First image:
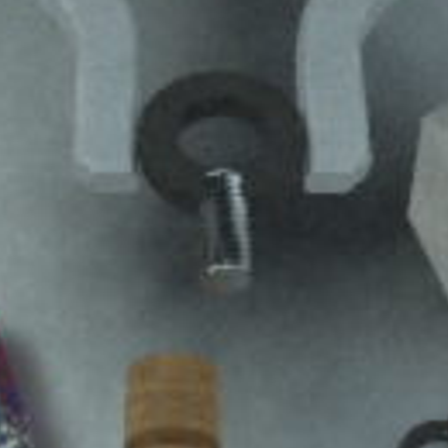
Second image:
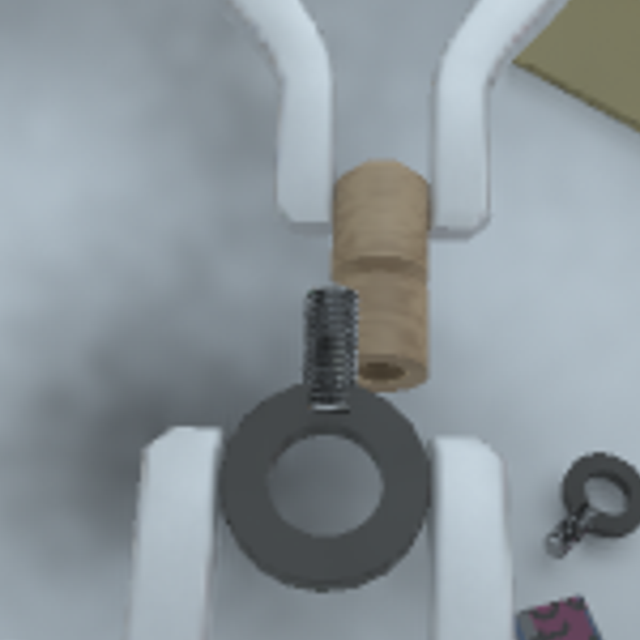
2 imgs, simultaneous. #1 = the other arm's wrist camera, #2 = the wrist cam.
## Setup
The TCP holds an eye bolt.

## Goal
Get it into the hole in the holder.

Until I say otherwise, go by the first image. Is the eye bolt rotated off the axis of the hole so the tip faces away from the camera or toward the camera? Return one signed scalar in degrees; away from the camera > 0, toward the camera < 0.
0
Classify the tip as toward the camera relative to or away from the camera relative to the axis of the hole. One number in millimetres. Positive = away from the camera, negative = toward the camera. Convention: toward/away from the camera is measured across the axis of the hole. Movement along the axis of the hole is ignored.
-18
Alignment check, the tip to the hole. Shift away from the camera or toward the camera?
Away
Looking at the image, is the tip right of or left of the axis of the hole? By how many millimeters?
Right, 6 mm
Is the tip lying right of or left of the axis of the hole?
Right
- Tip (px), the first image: x=225, y=281
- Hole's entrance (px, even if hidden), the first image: x=172, y=376
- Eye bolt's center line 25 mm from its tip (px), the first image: x=219, y=86
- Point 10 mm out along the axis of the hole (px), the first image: x=172, y=302
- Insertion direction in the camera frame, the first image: [0.00, 0.91, -0.42]
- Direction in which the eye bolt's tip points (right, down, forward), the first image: [0.00, 0.91, -0.42]
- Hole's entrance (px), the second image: x=378, y=373
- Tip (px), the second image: x=332, y=295
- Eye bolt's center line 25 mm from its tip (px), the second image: x=322, y=575
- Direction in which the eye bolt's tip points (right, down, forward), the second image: [0.03, -0.91, 0.40]
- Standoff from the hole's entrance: 0 mm
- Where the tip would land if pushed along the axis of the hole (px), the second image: x=332, y=294
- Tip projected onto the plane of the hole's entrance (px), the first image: x=225, y=282
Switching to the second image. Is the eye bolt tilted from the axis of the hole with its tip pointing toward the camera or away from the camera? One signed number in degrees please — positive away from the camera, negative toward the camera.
0
